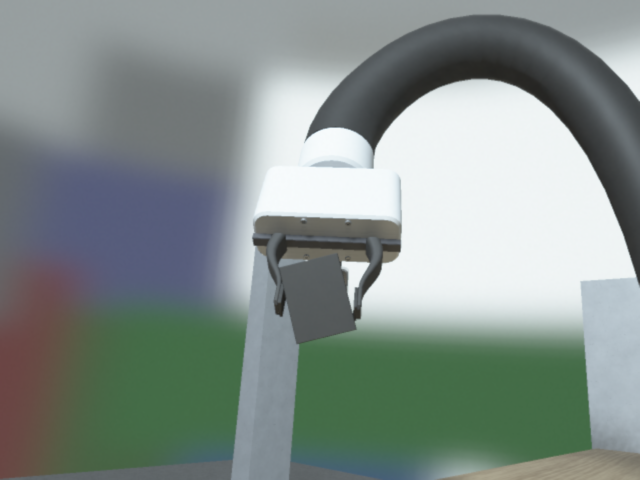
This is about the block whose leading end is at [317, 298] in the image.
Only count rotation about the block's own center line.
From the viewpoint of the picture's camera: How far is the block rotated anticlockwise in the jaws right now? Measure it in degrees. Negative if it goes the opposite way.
17
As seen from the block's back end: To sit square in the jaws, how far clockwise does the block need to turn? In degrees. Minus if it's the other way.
-17
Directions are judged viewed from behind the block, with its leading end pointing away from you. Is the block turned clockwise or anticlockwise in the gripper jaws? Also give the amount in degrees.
Clockwise, 17 degrees
